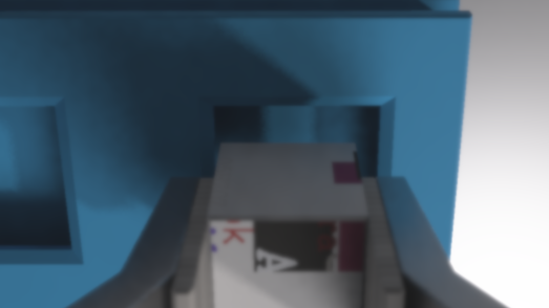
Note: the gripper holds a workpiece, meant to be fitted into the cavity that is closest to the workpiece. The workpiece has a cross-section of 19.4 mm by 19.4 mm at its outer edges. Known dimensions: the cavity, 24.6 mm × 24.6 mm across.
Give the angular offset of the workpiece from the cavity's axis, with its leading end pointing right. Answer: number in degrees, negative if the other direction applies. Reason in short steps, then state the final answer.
Leading end at [288, 200]
20 mm back along its center line: [287, 279]
If it were straight, that would be at [288, 279]
The difference has a component of 0.3 px left
At about 7.94 px/mm, that's 0.3 / 7.94 = 0.0 mm
Its back end leans asin(0.0 / 20) = 0° that way
Answer: 0
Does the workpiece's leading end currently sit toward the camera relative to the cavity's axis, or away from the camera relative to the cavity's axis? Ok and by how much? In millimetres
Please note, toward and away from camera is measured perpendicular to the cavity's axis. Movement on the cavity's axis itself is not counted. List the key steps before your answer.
Leading end at [288, 200], cavity at [296, 184]
Gap along the axis ≈ 1.2 mm
Pushed straight in, it lands at [288, 196]
Its miss has a component of 12.1 px away from the camera
Scale that way ≈ 5.84 px/mm
Offset = 12.1 / 5.84 = 2.1 mm
Answer: Away, 2.1 mm
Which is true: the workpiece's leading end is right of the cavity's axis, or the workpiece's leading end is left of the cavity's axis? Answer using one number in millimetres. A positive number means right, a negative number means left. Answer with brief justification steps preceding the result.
Leading end at [288, 200], cavity at [296, 184]
Gap along the axis ≈ 1.2 mm
Pushed straight in, it lands at [288, 196]
Its miss has a component of 8.7 px left
Scale that way ≈ 6.63 px/mm
Offset = 8.7 / 6.63 = 1.3 mm
Answer: -1.3
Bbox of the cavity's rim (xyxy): [211, 108, 381, 253]
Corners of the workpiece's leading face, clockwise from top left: [224, 144], [351, 144], [348, 252], [228, 252]
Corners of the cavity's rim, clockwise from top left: [211, 109], [381, 108], [375, 253], [217, 253]
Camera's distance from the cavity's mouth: 11.8 cm
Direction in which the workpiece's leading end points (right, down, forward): [0.00, -0.37, 0.93]
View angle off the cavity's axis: 28°
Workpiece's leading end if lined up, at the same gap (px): [296, 187]
